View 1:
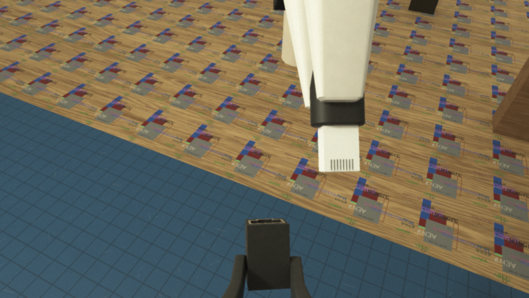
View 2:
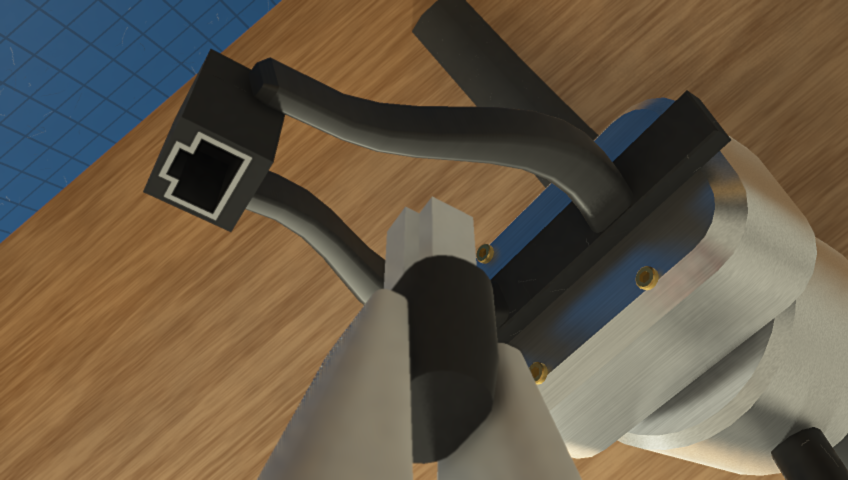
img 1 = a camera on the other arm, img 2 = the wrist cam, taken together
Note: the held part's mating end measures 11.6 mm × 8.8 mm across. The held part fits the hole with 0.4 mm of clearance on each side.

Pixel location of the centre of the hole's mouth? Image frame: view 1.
(266, 221)
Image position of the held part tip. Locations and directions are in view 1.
(338, 171)
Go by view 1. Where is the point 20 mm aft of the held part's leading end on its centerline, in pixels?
(337, 110)
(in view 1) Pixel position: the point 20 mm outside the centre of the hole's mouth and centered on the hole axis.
(265, 171)
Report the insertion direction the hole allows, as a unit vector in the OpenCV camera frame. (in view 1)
[0.02, 1.00, -0.05]
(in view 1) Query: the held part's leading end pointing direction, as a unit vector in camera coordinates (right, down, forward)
[0.02, 1.00, -0.05]
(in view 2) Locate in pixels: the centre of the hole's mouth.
(207, 177)
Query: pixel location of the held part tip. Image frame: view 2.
(430, 235)
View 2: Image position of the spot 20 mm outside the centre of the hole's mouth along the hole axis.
(180, 254)
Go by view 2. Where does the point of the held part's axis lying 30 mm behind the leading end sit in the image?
(431, 393)
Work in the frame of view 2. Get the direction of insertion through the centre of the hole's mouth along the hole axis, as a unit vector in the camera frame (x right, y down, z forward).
[0.00, -0.60, 0.80]
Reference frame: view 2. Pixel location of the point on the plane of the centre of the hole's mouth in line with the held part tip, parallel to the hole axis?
(429, 159)
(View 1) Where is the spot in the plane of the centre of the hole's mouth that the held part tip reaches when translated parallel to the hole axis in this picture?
(340, 232)
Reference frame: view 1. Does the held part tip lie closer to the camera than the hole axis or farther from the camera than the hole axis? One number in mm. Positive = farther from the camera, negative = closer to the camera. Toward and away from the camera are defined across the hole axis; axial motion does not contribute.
-23.4
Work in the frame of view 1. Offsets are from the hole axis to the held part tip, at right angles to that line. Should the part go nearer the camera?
No
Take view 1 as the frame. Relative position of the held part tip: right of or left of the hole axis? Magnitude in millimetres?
Right, 26.5 mm
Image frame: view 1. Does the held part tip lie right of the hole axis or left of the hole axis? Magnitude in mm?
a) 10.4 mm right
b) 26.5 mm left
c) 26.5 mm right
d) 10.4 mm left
c
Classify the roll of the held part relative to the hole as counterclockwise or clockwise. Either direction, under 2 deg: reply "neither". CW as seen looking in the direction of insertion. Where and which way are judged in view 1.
neither
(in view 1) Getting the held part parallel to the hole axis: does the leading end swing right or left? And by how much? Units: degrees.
0 deg
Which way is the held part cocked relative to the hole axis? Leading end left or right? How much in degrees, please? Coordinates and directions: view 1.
0 deg
